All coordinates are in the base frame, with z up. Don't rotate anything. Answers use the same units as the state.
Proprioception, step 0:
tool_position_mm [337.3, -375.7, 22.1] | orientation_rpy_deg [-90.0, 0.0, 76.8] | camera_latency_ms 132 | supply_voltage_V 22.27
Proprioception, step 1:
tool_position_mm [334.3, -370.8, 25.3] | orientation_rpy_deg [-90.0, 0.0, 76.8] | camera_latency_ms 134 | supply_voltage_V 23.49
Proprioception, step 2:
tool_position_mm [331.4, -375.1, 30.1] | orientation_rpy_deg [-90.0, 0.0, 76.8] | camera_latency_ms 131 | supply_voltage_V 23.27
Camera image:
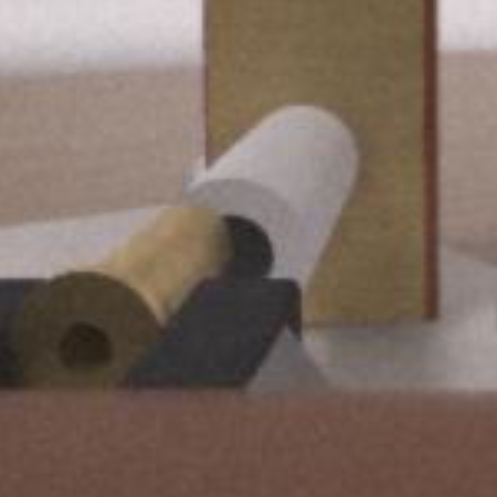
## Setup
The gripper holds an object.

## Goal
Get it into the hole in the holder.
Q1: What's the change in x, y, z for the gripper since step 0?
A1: [-5.9, 0.6, 8.0]
